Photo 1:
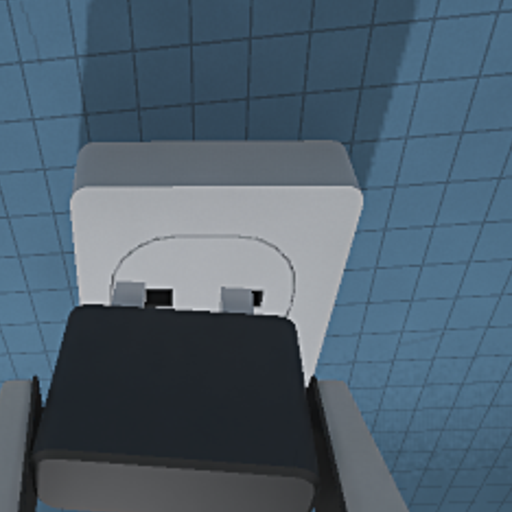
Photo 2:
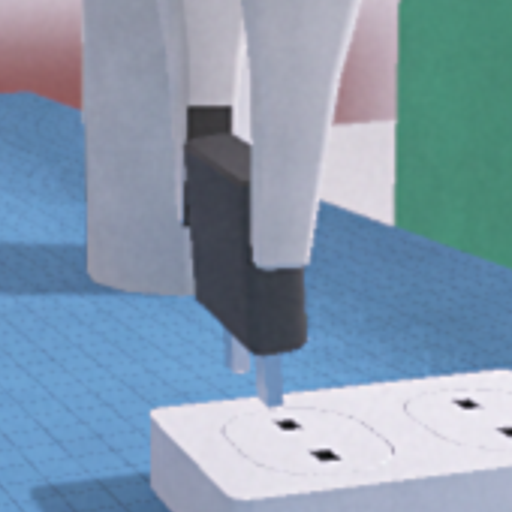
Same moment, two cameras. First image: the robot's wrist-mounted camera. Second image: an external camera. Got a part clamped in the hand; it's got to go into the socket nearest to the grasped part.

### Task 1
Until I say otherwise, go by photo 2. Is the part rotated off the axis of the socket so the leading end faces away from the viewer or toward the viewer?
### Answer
Away
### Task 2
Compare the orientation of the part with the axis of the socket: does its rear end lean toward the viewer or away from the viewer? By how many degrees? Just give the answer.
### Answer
5° toward
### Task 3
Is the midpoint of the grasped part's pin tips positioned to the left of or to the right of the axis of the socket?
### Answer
Left
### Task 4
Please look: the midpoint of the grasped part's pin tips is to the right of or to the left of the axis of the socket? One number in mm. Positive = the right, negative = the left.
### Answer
-12.2
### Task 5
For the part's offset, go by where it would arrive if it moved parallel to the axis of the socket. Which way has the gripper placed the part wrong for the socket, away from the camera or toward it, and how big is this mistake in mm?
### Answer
Toward the camera, 11.3 mm.
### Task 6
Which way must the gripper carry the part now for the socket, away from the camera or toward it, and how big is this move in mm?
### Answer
Away from the camera, 11.3 mm.
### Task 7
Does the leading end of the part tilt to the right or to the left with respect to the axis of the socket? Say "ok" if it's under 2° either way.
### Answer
Right
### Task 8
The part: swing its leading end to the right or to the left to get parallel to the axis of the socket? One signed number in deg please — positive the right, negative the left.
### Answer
-4
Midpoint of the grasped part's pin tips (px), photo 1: [182, 291]
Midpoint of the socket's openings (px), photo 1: [201, 298]
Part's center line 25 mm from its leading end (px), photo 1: [178, 367]
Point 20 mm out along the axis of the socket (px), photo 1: [205, 355]
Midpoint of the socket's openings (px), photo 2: [306, 439]
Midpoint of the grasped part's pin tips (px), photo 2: [253, 385]
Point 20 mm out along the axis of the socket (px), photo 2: [307, 359]
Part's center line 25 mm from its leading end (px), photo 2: [246, 283]
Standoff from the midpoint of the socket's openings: 16.9 mm
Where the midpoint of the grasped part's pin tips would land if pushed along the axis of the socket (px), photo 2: [253, 455]
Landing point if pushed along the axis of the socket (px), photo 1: [181, 244]
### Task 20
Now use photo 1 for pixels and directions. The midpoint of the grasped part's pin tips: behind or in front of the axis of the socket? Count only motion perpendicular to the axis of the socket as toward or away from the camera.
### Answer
In front
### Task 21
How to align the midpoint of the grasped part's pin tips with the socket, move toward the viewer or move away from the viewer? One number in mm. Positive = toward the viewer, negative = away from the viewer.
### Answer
-16.1
